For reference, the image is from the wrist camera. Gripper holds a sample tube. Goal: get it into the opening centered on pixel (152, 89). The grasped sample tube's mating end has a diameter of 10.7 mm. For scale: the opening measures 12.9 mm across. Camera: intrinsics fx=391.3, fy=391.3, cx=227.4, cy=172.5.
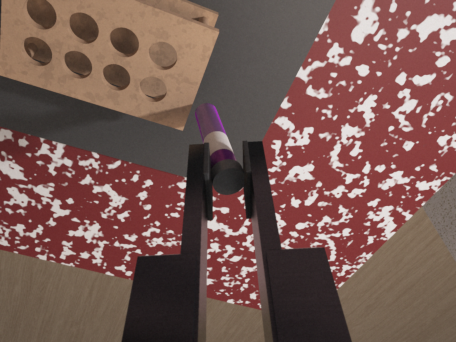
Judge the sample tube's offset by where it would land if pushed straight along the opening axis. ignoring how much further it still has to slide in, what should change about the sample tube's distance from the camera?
make it closer
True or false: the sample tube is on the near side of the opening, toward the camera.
False
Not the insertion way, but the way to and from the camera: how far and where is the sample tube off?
6.8 mm too far from the camera
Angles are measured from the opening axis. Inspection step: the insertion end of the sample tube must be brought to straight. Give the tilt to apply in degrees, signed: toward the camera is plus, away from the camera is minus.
3°
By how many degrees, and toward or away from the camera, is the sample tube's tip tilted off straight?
3 degrees, away from the camera.
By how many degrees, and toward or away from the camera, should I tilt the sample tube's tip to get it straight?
3 degrees, toward the camera.
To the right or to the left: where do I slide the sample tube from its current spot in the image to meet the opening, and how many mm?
To the left, 25.9 mm
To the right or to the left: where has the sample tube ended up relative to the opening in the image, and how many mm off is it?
To the right, 25.9 mm
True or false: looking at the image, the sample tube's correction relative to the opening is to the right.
False
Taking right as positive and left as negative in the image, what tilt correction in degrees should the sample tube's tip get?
10°
